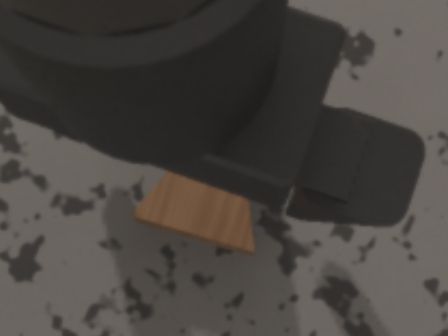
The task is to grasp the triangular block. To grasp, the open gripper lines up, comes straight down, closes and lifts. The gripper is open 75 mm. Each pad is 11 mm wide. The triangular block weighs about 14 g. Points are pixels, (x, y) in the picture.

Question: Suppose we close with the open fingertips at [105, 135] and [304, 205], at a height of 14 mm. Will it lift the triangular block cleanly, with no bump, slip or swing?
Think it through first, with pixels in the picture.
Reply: Way in: clear.
The fingers overlap it by 7 mm from their tips.
Width at the pads: 27 mm
Once gripped, the pads press on it about 25° from head-on.
Weight: about 14 g
Center of mass: [207, 190], 6 mm horizontally from the middle of where it's gripped
The pads can hold that.
Answer: Yes
